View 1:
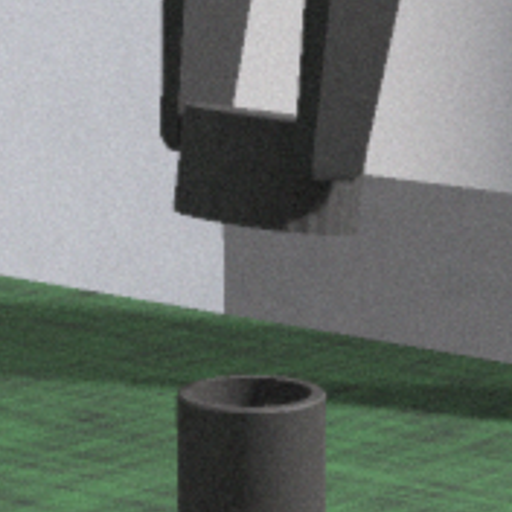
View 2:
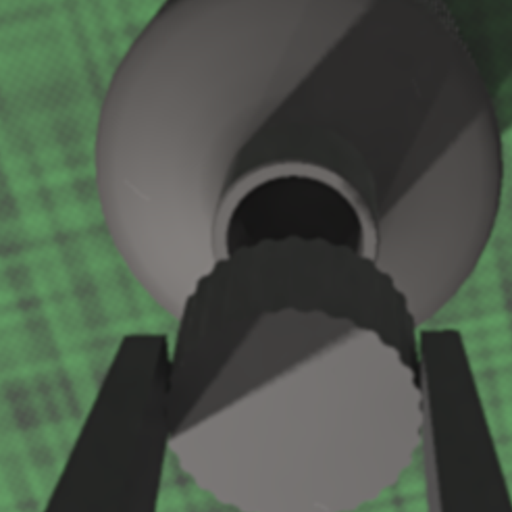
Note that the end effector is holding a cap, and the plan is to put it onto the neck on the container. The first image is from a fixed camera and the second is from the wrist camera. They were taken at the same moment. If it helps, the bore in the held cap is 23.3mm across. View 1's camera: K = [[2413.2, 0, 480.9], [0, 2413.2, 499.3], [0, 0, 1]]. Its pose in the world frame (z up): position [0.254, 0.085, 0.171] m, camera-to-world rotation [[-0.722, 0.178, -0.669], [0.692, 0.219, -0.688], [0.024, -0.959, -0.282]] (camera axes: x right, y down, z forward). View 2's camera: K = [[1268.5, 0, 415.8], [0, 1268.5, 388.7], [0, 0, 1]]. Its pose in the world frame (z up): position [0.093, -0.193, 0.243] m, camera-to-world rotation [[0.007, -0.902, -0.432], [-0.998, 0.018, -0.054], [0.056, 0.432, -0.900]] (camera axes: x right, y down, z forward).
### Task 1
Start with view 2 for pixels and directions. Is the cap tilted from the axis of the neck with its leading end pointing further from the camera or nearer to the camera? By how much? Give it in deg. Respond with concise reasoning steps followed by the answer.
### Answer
Leading end at [298, 342]
10 mm back along its center line: [295, 391]
If it were straight, that would be at [295, 379]
The difference has a component of 12.3 px further from the camera
At about 8.46 px/mm, that's 12.3 / 8.46 = 1.5 mm
Its tail end leans asin(1.5 / 10) = 9° that way, so its leading end points nearer to the camera
So: nearer, 9°
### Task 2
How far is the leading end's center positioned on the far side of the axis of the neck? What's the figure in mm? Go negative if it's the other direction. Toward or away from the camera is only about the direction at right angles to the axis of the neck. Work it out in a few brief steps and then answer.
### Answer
View 2: leading end at [298, 342], neck at [295, 242]
View 1: leading end at [265, 221], neck at [251, 391]
Let g be the gap along the axis, d the offset away from view 2's camera, and s the offset to the right in view 2
s ≈ 1.3 mm
In view 2 it looks 11.2 mm out along the axis: 0.33 g + 0.94 d - 0.01 s = 11.2
In view 1 it looks 24.7 mm out along the axis: 0.97 g + 0.13 d + 0.2 s = 24.7
Solving: g = 24.8 mm, d = 3.2 mm
So: 3.2
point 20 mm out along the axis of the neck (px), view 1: [250, 257]
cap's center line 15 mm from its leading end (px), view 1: [277, 118]
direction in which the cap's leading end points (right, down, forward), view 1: [-0.13, 0.97, 0.19]
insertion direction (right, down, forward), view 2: [-0.06, -0.43, 0.90]
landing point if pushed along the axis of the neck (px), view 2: [303, 267]
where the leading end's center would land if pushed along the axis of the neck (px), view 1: [265, 387]
